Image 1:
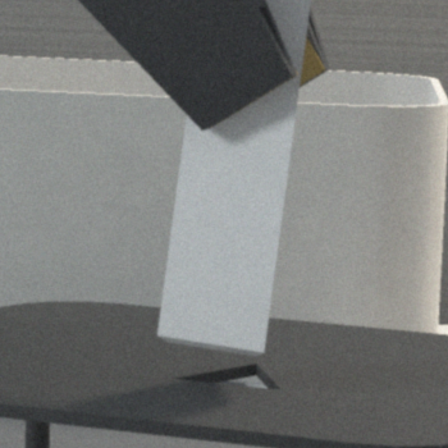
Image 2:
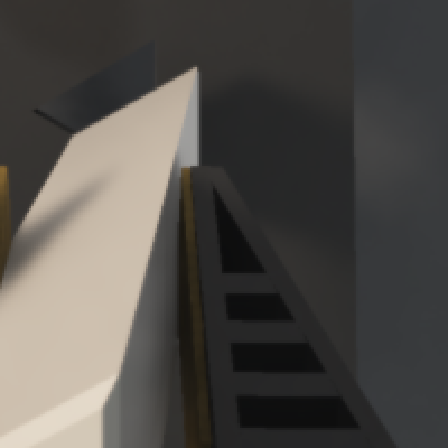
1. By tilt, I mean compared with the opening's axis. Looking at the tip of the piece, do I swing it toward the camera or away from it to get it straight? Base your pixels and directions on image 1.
Away
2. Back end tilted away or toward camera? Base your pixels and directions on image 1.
away
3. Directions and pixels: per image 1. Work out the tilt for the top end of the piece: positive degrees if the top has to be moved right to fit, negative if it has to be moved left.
-6°
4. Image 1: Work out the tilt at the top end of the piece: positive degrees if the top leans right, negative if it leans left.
+6°
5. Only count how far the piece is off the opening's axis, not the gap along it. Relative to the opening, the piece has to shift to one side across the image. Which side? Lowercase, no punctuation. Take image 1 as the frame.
right
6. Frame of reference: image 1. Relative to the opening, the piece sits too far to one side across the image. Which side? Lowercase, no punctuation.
left
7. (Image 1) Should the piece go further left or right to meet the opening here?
right
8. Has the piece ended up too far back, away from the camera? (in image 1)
No
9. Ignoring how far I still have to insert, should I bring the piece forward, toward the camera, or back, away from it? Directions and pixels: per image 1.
I should bring it back.
